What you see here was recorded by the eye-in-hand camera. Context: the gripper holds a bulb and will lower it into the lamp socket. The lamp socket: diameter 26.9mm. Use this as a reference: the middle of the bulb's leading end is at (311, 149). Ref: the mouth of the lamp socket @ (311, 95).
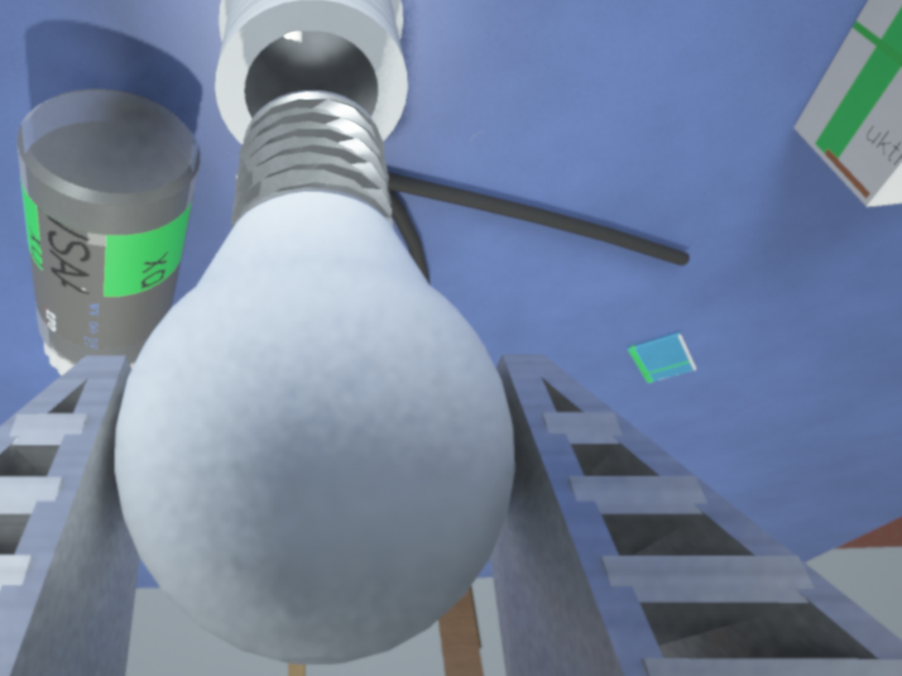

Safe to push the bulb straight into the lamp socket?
Yes. It's lined up and straight, so slide it straight in.
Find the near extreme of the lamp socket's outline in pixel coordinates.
(310, 30)
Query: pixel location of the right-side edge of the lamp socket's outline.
(378, 95)
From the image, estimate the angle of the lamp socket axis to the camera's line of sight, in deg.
32 degrees
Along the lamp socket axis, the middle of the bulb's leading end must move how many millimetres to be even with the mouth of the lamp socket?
17.2 mm
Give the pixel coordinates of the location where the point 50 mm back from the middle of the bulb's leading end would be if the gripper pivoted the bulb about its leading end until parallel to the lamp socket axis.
(313, 401)
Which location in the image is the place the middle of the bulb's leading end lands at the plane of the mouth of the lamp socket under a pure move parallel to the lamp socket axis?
(311, 96)
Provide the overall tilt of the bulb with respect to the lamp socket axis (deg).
0 degrees
